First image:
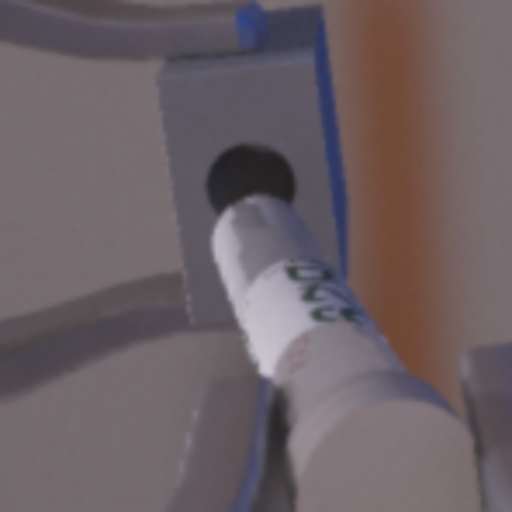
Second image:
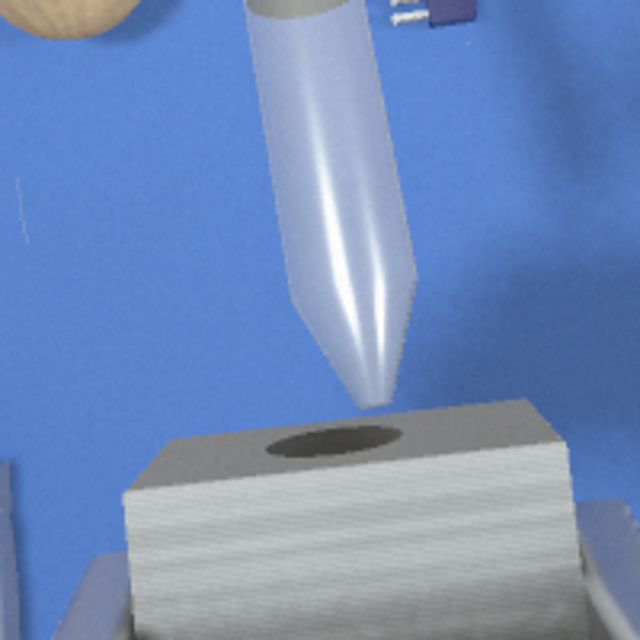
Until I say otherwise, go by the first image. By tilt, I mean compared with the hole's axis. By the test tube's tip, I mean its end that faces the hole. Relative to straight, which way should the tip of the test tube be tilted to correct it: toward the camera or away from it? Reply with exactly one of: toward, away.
toward

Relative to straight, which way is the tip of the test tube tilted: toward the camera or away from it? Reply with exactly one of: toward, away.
away

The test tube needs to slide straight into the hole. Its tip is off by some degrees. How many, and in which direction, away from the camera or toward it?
9 degrees, away from the camera.

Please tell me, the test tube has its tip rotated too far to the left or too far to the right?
Too far to the left.

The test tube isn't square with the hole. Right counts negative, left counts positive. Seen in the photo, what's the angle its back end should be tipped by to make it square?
10°

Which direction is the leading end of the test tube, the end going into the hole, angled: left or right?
left

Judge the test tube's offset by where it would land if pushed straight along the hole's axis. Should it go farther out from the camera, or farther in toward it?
Farther in toward the camera, 4 mm.

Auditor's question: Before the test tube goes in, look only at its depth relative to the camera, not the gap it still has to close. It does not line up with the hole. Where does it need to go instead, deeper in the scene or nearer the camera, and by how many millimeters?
Nearer the camera, 4 mm
